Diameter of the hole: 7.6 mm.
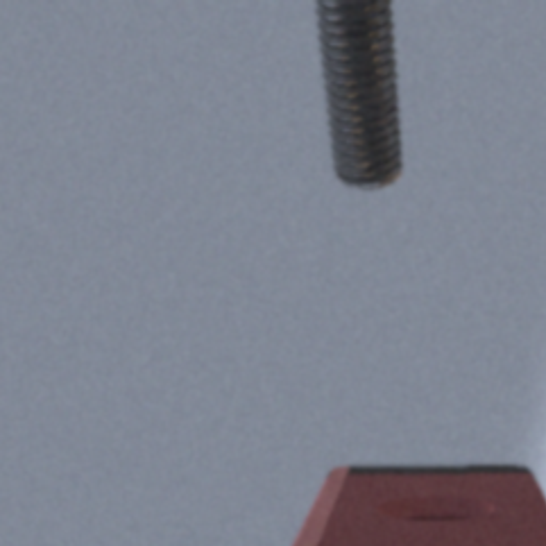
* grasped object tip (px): [368, 174]
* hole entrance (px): [435, 508]
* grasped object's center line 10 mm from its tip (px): [358, 54]
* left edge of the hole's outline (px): [391, 508]
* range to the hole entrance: 9.8 cm
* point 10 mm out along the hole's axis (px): [434, 393]
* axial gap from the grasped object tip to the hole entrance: 28.1 mm
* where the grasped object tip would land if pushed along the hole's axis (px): [374, 501]

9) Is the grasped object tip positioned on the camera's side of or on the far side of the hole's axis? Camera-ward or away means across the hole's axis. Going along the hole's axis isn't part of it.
far side

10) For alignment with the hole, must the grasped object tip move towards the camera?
yes

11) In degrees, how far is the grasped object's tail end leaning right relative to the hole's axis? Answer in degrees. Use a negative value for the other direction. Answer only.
-3

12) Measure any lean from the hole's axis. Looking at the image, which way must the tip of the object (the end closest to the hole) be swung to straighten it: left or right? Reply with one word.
left

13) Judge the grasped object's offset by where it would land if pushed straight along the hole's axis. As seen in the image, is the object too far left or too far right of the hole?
Too far left

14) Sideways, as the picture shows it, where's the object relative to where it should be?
Too far left

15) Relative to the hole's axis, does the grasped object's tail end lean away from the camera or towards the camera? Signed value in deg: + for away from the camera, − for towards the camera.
-32

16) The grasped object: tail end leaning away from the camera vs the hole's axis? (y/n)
no
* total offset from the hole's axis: 6.4 mm
